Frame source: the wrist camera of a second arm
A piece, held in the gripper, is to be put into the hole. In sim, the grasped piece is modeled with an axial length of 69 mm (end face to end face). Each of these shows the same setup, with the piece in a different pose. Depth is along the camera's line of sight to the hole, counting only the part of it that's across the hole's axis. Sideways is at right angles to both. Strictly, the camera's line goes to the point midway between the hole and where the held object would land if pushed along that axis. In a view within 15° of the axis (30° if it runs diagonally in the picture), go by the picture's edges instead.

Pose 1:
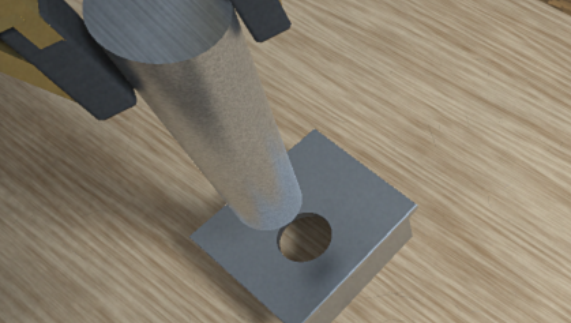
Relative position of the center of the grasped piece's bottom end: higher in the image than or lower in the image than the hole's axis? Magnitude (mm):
lower, 1 mm
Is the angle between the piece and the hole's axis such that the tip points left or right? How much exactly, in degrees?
left, 10 degrees
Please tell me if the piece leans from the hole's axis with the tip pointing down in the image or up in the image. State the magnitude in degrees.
up, 6 degrees
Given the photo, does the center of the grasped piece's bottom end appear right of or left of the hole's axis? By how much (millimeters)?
left, 2 mm
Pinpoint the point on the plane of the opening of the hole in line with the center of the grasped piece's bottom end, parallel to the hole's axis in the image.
[299, 239]

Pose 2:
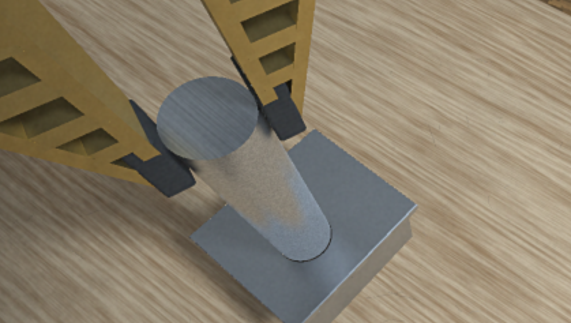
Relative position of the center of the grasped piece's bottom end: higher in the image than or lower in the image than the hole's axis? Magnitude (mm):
0 mm
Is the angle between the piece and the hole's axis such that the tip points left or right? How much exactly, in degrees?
left, 3 degrees
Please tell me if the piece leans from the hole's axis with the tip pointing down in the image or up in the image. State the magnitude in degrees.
up, 5 degrees
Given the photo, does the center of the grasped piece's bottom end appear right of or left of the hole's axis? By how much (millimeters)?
0 mm
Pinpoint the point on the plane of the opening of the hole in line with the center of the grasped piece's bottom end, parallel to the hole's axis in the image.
[304, 236]

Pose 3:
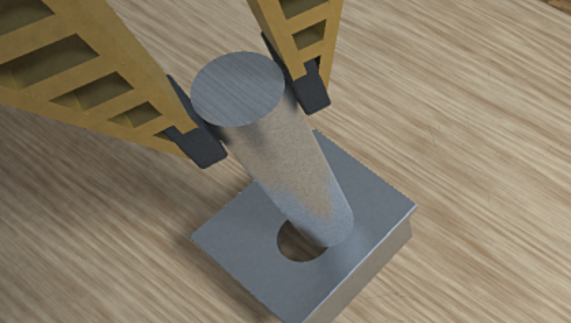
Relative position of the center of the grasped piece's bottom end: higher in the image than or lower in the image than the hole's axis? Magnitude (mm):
higher, 5 mm
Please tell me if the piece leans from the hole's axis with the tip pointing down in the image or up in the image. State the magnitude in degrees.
up, 3 degrees
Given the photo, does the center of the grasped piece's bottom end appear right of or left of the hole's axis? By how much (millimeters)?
right, 7 mm
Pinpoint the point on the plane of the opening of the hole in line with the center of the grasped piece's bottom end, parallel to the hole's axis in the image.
[327, 222]

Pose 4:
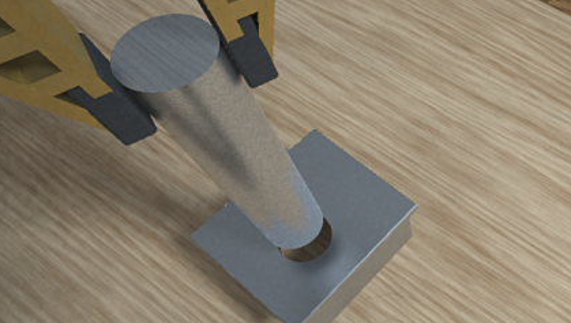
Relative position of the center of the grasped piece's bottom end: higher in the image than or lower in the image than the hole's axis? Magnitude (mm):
0 mm
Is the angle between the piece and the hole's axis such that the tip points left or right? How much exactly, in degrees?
0 degrees
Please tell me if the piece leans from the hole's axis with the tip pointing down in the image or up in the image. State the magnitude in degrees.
0 degrees
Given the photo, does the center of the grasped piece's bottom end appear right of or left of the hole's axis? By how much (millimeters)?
0 mm
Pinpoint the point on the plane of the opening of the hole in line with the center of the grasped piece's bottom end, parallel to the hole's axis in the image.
[304, 236]

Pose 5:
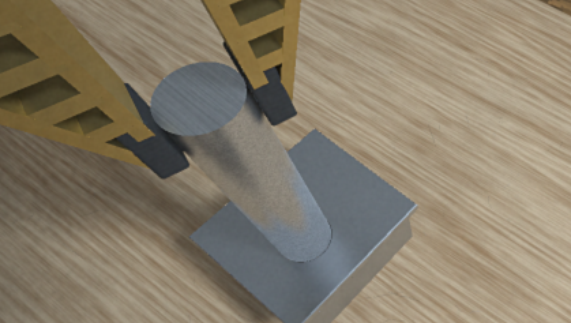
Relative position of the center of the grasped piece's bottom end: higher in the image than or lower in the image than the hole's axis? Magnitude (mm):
0 mm
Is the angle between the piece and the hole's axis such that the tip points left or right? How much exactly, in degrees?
0 degrees
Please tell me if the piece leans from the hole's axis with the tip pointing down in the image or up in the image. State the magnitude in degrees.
0 degrees
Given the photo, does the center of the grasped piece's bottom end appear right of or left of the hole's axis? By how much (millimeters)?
0 mm
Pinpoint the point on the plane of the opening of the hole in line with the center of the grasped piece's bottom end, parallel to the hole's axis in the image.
[304, 236]

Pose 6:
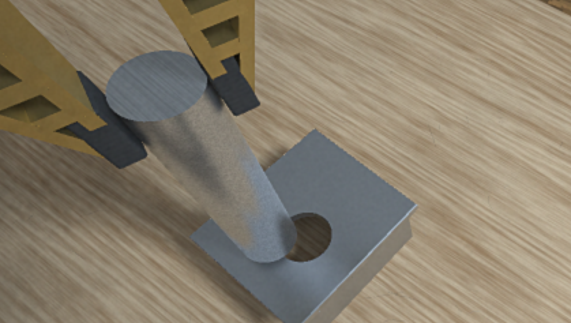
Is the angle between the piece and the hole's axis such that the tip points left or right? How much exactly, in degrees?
left, 4 degrees
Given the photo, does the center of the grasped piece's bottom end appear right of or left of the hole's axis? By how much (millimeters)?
left, 9 mm
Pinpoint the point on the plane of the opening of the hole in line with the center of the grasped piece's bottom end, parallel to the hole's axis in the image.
[270, 239]

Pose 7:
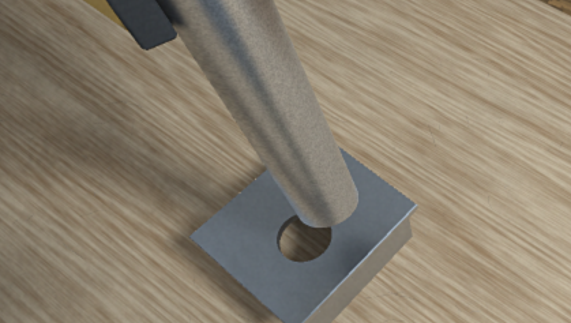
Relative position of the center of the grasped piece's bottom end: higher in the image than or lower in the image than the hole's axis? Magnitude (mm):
higher, 1 mm
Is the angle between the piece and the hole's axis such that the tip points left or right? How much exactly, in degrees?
right, 6 degrees
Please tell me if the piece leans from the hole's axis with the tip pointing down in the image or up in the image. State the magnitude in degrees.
down, 10 degrees
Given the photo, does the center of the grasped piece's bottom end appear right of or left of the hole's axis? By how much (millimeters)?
right, 14 mm
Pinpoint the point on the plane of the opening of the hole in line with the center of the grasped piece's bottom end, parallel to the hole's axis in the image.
[345, 235]
